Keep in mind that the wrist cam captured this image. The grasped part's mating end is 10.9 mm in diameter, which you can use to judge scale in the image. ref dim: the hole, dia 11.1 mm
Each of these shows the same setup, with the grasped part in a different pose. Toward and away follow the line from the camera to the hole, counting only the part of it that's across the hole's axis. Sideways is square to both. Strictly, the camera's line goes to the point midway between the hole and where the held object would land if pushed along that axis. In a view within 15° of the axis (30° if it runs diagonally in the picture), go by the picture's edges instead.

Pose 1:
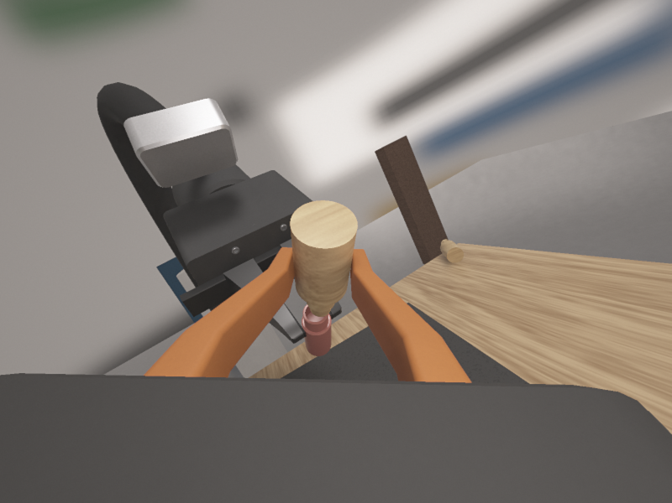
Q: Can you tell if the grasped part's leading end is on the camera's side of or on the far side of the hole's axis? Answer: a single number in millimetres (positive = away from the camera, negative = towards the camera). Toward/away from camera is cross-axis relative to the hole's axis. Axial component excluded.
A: 0.6

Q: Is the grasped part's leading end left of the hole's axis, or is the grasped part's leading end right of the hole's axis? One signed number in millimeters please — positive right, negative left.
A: 2.7

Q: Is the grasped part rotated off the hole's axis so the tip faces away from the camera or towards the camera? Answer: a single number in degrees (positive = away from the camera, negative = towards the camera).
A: -1
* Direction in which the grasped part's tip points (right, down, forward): [-0.06, 0.63, 0.77]

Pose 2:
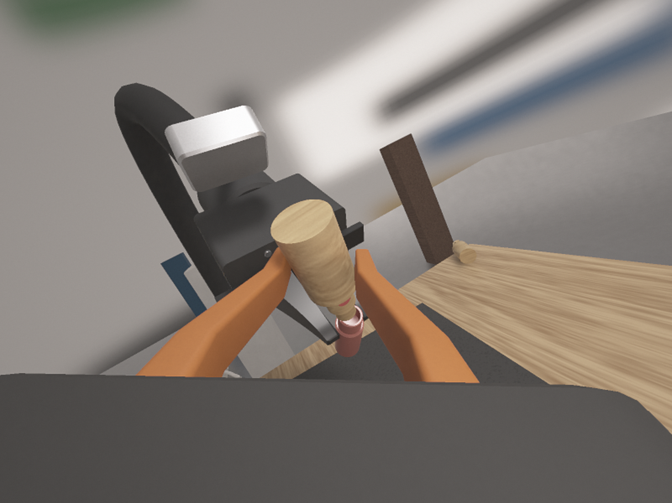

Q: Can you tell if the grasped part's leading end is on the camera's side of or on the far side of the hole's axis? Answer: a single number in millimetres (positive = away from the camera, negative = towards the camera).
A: -3.5

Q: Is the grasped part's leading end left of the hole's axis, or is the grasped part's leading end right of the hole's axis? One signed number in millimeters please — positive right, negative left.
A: -2.6

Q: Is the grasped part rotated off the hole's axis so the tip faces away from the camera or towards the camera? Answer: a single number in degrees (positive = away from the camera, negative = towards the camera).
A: -5
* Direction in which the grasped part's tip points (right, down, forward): [0.28, 0.68, 0.68]

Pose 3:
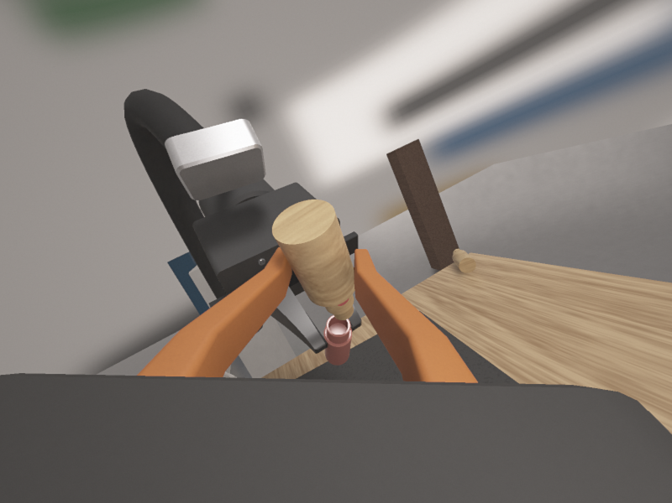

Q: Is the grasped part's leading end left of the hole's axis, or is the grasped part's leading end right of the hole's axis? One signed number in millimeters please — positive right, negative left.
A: 2.4

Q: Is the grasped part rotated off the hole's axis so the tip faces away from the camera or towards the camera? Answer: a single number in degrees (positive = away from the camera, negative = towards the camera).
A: -4
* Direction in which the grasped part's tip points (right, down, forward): [0.25, 0.67, 0.70]

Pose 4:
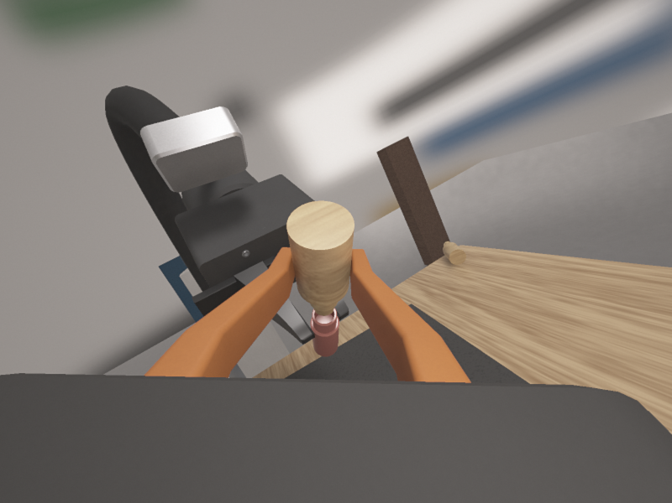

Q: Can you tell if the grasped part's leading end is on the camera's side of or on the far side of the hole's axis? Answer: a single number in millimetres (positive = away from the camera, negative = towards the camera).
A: 0.0

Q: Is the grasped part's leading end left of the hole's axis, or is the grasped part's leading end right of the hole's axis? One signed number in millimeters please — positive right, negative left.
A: 0.0

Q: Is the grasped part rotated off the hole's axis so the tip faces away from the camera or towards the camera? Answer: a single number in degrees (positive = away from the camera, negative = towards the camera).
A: 0
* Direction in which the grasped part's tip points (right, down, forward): [-0.01, 0.62, 0.78]

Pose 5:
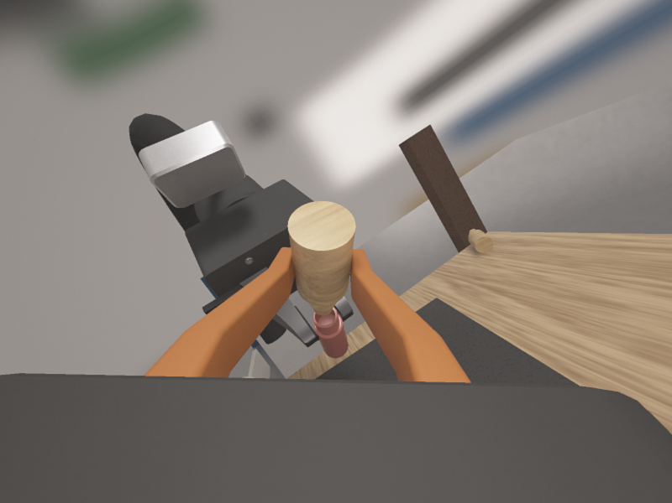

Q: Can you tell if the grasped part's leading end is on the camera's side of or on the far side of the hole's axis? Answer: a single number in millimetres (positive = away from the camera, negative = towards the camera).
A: 1.9

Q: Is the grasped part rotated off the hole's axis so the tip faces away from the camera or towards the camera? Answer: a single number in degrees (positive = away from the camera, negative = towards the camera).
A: 3
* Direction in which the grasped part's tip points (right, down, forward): [-0.03, 0.61, 0.79]

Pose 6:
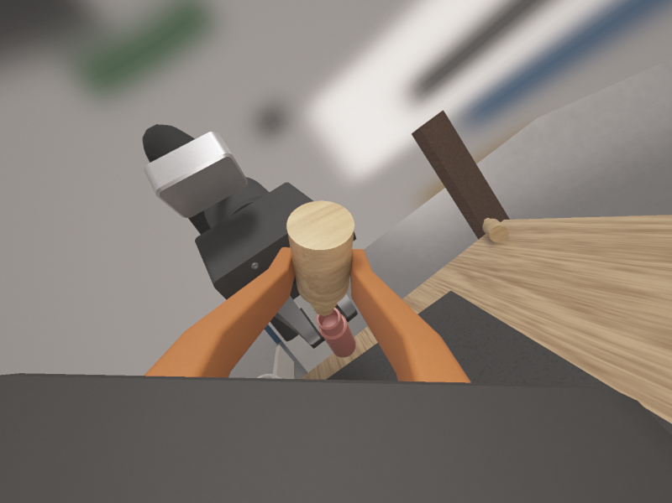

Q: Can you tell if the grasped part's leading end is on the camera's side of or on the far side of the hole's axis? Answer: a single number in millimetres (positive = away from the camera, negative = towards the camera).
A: 1.3

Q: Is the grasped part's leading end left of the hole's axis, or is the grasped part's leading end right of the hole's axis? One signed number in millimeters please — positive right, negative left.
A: 0.8
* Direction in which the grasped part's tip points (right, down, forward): [-0.01, 0.62, 0.78]

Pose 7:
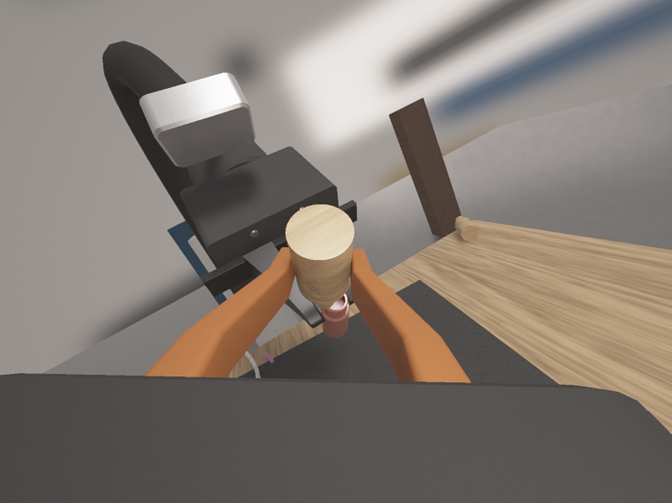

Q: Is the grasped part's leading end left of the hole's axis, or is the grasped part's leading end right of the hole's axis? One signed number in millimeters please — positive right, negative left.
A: -5.5

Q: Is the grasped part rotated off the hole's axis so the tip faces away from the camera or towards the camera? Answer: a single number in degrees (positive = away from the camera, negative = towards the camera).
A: 0
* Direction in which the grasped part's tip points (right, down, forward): [-0.01, 0.53, 0.85]

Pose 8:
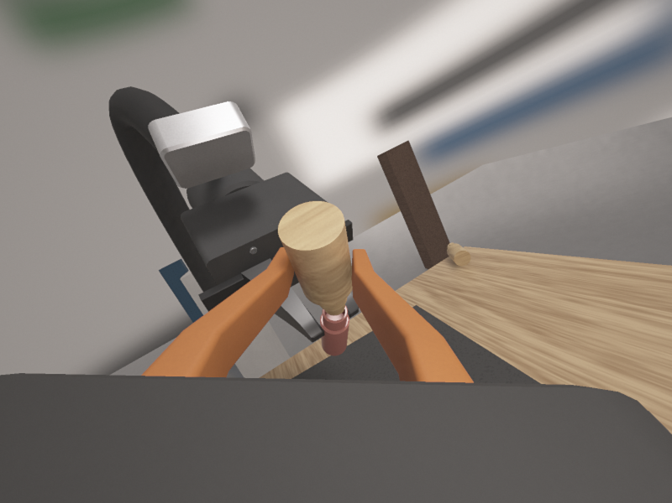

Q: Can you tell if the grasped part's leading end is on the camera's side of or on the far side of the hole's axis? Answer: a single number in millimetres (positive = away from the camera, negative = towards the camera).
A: 0.1

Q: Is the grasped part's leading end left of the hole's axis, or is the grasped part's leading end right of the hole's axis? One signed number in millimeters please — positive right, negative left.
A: 0.0

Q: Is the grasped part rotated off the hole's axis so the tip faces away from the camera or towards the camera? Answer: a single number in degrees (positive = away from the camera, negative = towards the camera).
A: 1
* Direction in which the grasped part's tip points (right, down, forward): [0.13, 0.62, 0.78]
